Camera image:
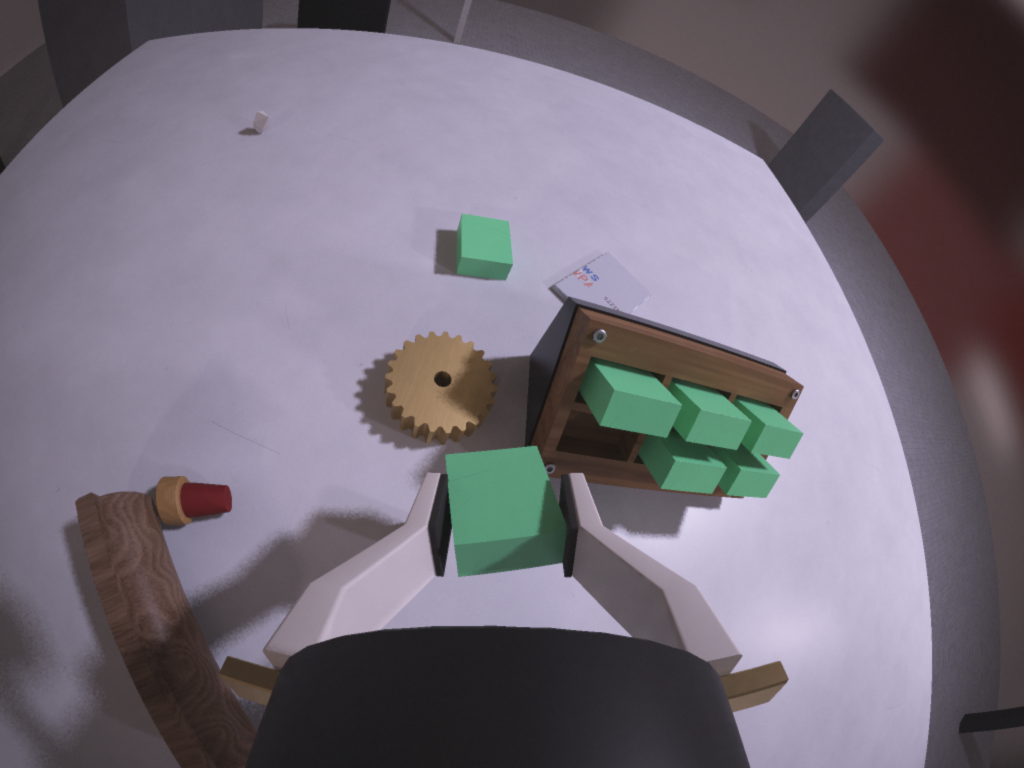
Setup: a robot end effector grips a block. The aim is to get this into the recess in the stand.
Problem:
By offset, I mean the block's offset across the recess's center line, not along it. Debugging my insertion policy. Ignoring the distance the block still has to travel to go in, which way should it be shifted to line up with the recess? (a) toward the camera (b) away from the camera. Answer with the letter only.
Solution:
b
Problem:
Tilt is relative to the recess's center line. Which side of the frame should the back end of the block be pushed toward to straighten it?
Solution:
Left
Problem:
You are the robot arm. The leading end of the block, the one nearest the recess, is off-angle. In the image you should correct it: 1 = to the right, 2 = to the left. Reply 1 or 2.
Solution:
1
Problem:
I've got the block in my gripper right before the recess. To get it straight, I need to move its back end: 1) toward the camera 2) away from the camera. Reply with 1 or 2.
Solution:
1
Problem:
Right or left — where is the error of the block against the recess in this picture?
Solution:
Left
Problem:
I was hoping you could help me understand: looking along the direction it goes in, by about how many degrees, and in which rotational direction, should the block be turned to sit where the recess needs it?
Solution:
16° clockwise
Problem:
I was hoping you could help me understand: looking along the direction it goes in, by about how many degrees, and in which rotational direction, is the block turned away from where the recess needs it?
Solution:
16° counterclockwise
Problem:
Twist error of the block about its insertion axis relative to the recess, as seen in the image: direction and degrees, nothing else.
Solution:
counterclockwise 16°
